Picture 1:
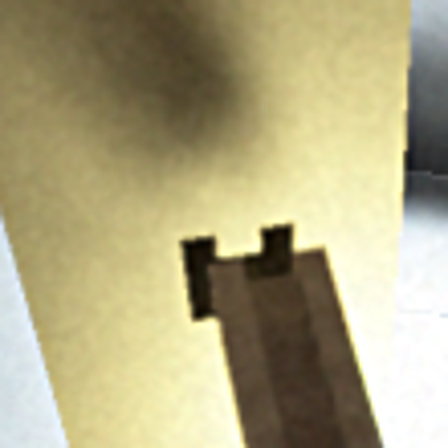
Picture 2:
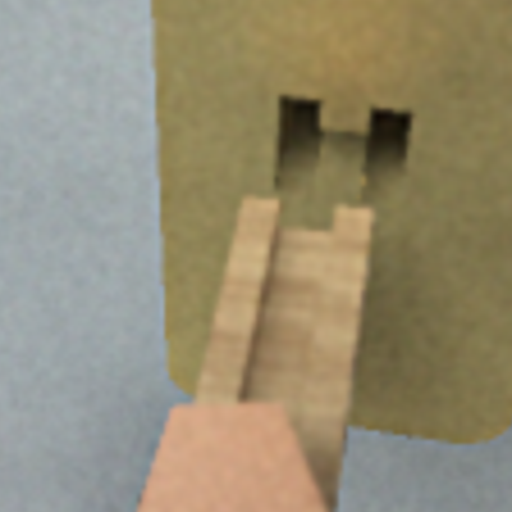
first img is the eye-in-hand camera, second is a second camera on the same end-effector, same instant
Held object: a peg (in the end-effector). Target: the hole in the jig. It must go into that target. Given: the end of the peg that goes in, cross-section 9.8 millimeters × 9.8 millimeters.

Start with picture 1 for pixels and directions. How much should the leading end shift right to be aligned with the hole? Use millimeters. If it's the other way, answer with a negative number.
-2.0
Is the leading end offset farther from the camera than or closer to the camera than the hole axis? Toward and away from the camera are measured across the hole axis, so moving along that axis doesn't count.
closer
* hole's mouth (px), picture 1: [241, 273]
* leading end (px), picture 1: [270, 294]
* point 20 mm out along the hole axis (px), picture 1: [288, 440]
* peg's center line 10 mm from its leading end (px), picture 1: [293, 383]
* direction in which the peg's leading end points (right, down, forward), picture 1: [-0.23, -0.77, 0.60]
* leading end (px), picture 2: [306, 248]
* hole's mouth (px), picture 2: [340, 153]
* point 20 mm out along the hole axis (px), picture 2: [302, 342]
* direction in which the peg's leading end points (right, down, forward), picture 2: [0.16, -0.73, 0.66]
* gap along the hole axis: 7.2 mm
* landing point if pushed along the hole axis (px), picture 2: [320, 186]
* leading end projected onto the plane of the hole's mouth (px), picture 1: [254, 239]
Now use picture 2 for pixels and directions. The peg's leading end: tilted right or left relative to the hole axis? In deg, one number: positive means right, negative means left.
-1
